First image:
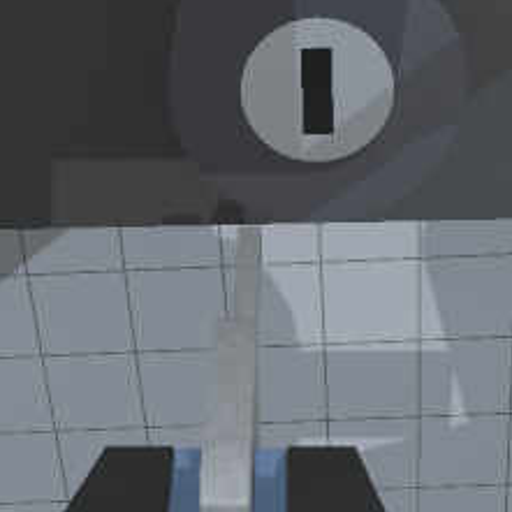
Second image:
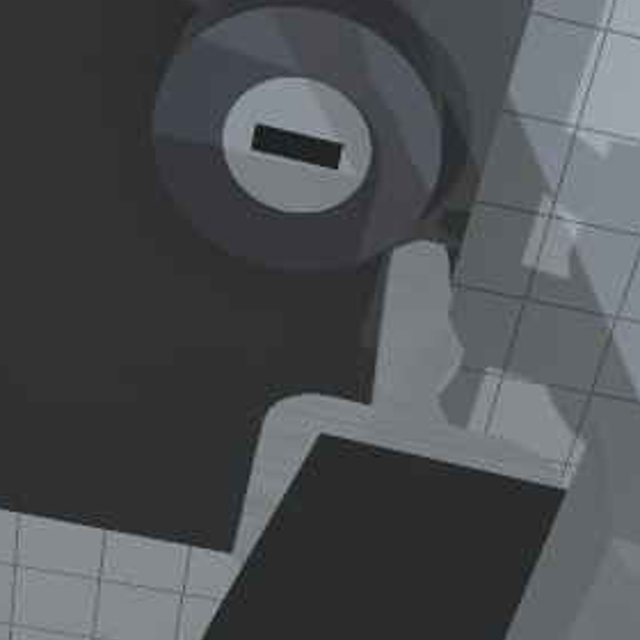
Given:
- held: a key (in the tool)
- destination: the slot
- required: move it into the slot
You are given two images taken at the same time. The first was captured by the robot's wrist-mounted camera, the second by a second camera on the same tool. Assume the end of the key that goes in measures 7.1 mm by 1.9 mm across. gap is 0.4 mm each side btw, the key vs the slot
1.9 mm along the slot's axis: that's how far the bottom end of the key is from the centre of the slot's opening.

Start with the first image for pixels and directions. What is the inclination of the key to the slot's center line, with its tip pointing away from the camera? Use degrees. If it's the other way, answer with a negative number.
1

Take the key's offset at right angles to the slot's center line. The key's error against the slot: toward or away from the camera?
Away

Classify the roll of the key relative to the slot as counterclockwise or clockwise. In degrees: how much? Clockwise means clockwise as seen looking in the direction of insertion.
clockwise, 1°

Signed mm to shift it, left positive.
-5.7 mm

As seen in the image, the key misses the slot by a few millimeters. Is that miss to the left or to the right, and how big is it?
To the left, 5.7 mm
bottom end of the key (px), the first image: [250, 244]
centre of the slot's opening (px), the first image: [317, 91]
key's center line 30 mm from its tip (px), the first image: [239, 441]
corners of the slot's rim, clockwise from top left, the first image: [300, 48], [332, 47], [333, 133], [302, 134]
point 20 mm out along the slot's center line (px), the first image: [321, 203]
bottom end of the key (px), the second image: [430, 251]
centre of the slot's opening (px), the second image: [297, 146]
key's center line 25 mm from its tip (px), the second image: [417, 411]
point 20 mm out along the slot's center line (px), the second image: [272, 259]
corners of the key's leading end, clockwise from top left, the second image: [422, 239], [444, 245], [439, 262], [417, 256]
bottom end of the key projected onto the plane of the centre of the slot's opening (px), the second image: [431, 241]
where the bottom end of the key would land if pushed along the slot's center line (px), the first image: [251, 234]
